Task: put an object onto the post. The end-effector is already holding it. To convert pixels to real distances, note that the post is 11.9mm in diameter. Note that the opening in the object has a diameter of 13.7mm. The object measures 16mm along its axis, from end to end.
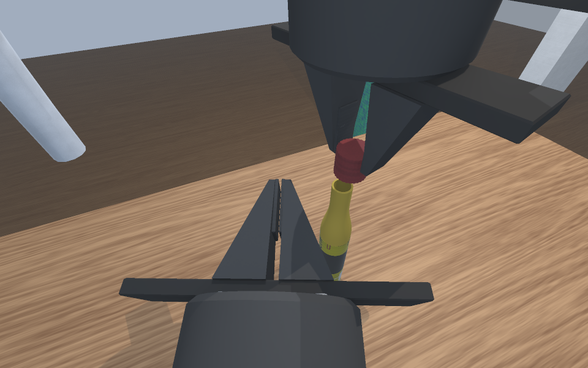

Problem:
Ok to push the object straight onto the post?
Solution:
No. Move the object 2.8 mm left and 3.1 mm closer to the camera. Then slide it straight on.
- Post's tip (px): (342, 185)
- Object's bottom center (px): (350, 171)
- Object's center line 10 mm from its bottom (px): (352, 157)
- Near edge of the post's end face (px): (341, 193)
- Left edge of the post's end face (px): (331, 183)
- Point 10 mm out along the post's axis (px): (344, 172)
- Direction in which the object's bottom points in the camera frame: [0.02, 0.69, 0.73]
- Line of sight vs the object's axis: 47°
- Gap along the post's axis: 8.1 mm
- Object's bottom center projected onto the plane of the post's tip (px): (348, 182)
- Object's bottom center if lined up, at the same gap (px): (344, 174)
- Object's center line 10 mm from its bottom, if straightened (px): (352, 157)
